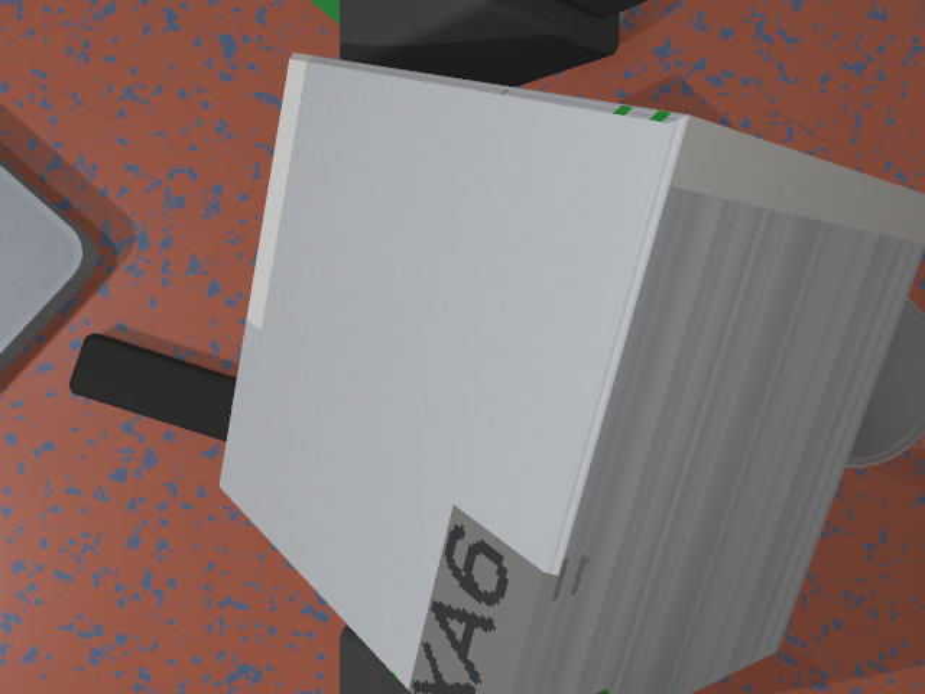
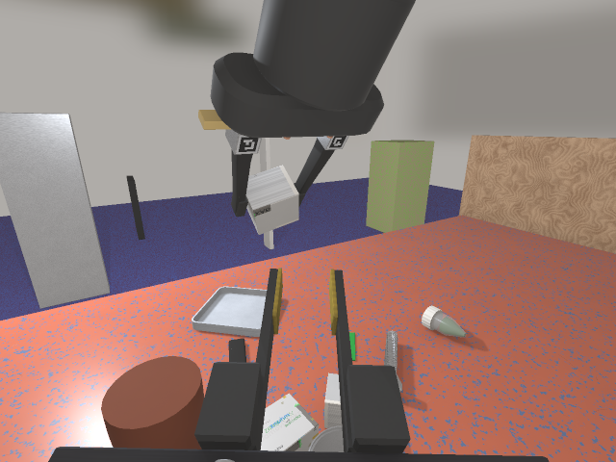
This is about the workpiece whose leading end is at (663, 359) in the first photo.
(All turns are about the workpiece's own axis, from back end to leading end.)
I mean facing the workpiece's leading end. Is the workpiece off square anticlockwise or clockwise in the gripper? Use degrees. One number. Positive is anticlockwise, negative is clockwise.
19
